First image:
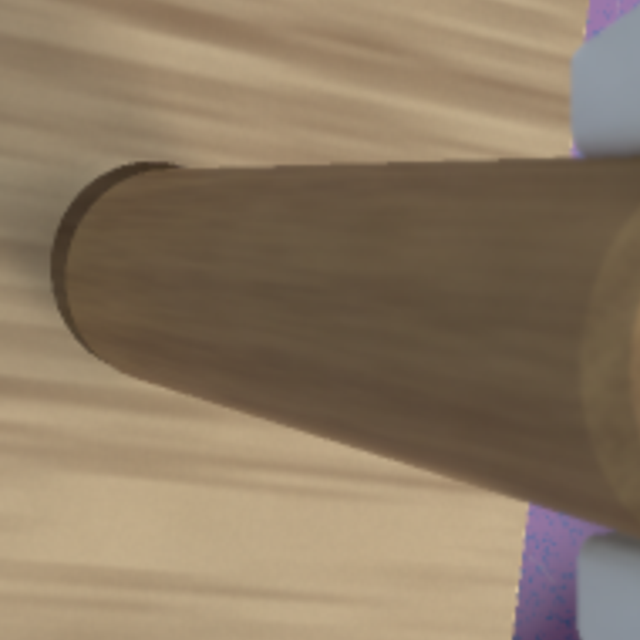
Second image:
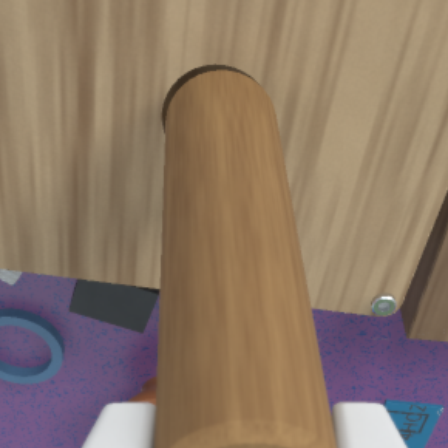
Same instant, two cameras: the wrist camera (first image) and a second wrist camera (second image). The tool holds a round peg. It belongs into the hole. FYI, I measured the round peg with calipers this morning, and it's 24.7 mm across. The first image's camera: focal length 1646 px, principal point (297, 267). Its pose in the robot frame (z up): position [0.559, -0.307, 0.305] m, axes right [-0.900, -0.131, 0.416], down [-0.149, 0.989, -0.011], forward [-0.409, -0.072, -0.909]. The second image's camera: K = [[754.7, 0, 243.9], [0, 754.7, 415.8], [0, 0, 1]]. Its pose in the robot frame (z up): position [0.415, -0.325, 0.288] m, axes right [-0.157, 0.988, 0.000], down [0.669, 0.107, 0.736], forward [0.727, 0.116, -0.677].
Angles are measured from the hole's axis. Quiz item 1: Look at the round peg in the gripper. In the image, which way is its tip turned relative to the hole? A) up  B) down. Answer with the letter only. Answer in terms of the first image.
A

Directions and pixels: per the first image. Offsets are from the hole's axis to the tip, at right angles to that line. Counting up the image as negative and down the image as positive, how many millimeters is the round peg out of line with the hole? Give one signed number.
+0.9 mm

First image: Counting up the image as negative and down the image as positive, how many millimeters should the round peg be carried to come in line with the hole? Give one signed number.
-0.9 mm

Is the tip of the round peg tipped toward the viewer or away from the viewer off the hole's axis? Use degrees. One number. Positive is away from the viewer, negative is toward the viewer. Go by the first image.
0
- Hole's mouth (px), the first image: (154, 268)
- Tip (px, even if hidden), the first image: (163, 275)
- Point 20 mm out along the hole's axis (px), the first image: (217, 266)
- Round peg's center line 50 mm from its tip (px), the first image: (358, 302)
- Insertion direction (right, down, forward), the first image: [-0.42, 0.01, 0.91]
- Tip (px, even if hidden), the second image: (221, 122)
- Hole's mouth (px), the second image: (217, 121)
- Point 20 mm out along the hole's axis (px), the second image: (215, 166)
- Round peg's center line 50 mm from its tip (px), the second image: (230, 252)
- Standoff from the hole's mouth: 1.7 mm
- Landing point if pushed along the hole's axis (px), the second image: (221, 119)
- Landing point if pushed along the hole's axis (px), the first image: (158, 275)
